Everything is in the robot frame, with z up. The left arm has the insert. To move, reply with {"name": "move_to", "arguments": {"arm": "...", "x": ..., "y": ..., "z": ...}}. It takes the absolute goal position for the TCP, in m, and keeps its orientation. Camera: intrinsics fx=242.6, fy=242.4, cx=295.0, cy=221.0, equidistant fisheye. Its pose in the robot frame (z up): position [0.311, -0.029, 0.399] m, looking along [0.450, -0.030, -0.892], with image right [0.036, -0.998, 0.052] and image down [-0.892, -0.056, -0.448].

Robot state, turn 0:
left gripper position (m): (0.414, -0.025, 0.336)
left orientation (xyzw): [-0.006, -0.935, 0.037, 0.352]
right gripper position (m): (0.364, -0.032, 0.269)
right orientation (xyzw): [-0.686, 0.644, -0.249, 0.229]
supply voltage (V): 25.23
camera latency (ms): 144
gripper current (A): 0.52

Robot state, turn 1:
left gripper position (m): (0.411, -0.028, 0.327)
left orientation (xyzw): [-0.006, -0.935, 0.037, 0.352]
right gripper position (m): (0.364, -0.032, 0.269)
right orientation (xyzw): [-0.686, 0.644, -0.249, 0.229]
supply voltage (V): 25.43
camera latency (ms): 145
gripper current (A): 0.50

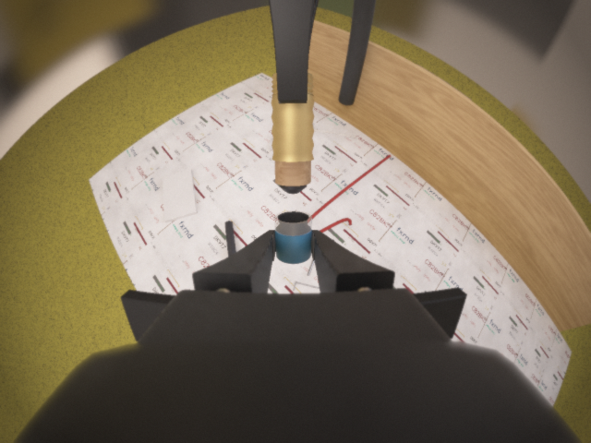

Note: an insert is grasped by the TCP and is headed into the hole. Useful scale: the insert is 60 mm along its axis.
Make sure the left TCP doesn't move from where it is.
{"name": "move_to", "arguments": {"arm": "left", "x": 0.411, "y": -0.028, "z": 0.327}}
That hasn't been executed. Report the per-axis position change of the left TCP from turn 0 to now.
(-0.003, -0.003, -0.009)
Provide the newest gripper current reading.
0.50 A
